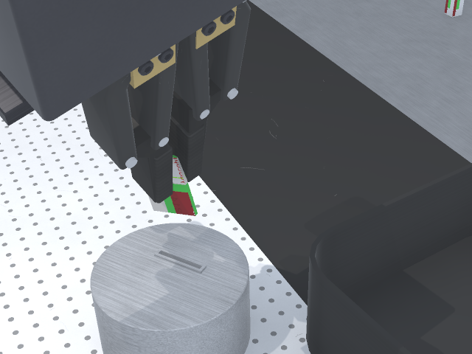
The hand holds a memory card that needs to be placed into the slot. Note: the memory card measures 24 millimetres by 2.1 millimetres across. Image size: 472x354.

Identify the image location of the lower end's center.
(175, 212)
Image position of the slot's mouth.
(179, 259)
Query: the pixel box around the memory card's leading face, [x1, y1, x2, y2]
[153, 208, 197, 216]
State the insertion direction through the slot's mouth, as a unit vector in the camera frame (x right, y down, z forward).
[0.03, 0.82, 0.57]
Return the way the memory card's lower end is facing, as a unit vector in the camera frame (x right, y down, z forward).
[0.23, 0.82, 0.52]
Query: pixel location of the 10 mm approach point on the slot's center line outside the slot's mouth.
(178, 243)
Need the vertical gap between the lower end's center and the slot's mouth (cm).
2.93 cm
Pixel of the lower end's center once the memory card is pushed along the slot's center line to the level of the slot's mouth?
(179, 259)
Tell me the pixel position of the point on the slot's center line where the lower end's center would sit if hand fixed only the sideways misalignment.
(175, 212)
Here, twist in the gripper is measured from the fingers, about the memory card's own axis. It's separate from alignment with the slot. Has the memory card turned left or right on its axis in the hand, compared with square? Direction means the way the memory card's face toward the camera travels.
right
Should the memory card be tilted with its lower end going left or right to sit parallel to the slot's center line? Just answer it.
left
